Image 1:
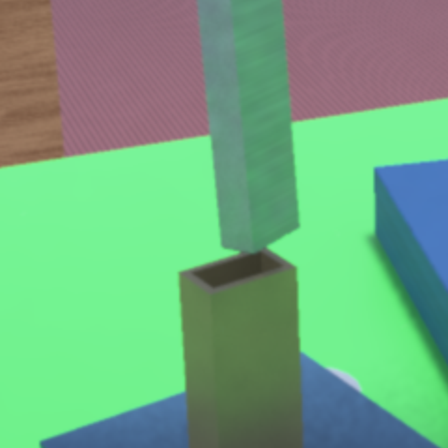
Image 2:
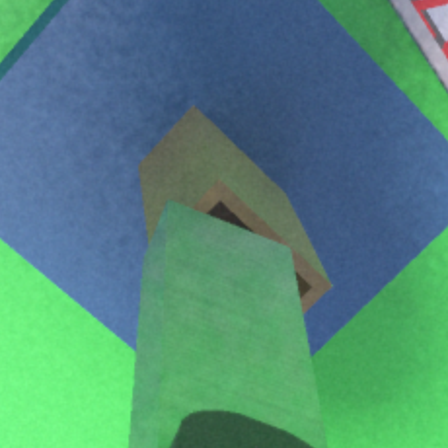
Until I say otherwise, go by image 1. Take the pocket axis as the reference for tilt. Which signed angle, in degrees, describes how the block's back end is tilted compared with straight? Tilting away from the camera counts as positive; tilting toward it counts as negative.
+5°
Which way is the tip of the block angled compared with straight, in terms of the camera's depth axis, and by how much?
Toward the camera, 5°
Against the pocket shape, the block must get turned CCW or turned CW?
CW
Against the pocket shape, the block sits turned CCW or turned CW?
CCW
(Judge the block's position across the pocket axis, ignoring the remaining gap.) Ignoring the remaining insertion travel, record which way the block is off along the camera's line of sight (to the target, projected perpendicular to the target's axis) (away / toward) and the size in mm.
Away, 3.4 mm
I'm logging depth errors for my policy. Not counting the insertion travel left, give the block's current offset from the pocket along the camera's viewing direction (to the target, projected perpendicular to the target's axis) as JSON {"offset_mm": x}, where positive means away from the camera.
{"offset_mm": 3.4}
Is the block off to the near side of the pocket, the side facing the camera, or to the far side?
far
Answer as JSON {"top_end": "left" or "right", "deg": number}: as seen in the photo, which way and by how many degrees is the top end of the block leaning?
{"top_end": "left", "deg": 2}
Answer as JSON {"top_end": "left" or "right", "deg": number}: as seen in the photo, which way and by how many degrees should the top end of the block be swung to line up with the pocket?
{"top_end": "right", "deg": 2}
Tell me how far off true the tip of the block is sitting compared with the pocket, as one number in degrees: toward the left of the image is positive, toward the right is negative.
-2°
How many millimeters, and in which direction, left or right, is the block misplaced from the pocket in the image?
6.6 mm, right
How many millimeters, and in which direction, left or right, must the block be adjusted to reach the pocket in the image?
6.6 mm, left
